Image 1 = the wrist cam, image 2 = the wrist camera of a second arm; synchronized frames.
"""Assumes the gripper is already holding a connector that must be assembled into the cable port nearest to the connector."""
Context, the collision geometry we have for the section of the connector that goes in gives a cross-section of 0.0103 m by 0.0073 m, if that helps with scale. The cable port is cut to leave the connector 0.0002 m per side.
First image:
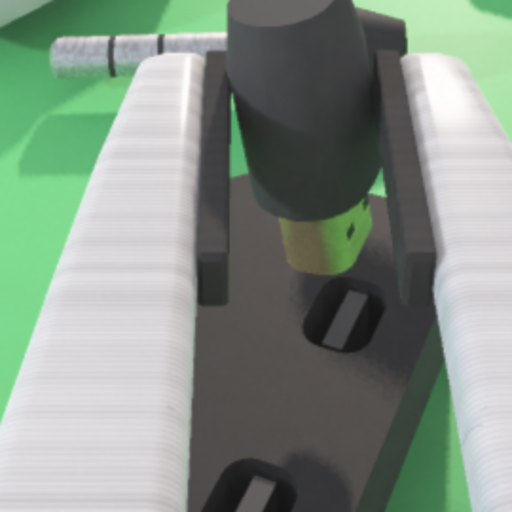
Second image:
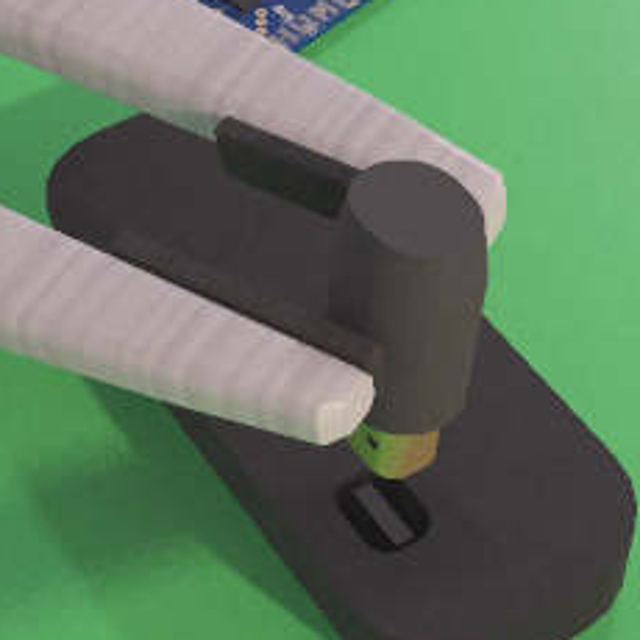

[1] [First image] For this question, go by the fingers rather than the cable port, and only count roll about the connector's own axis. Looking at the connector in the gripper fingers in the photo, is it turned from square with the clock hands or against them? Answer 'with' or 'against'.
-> with
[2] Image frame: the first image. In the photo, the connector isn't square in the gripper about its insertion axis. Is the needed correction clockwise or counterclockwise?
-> Counterclockwise
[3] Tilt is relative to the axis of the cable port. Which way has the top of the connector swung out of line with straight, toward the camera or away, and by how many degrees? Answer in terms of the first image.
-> Away from the camera, 2.9°
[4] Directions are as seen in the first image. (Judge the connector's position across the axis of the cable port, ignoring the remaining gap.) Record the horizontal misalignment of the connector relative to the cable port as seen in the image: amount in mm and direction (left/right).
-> 1 mm left
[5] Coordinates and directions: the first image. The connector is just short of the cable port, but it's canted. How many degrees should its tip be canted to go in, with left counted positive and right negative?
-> +6.6°
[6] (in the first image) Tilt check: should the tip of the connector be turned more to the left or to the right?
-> left
